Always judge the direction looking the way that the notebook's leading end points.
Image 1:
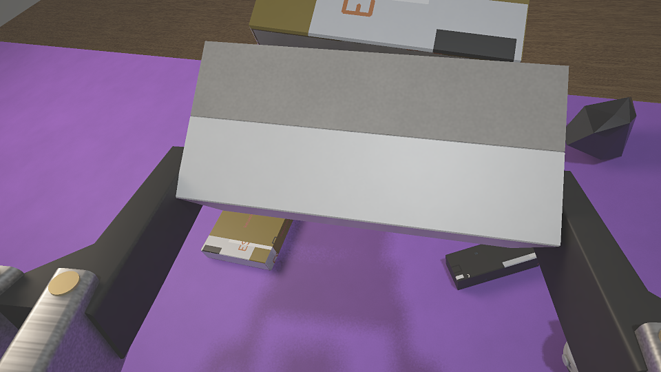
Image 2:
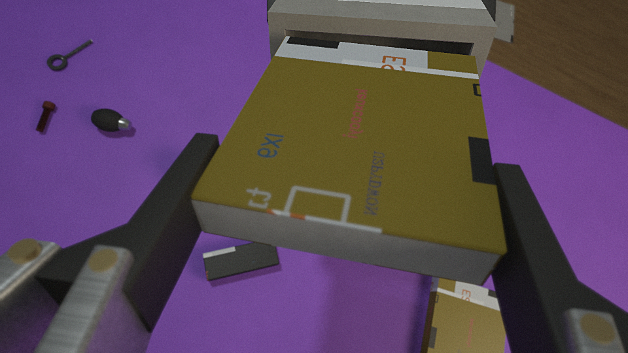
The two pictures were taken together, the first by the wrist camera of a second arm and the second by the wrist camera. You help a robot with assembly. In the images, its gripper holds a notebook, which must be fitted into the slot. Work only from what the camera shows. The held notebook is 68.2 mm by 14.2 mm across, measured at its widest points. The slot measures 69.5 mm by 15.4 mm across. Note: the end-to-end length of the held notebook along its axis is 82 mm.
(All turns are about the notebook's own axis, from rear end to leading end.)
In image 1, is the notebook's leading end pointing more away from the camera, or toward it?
toward

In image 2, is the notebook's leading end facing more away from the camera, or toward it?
away
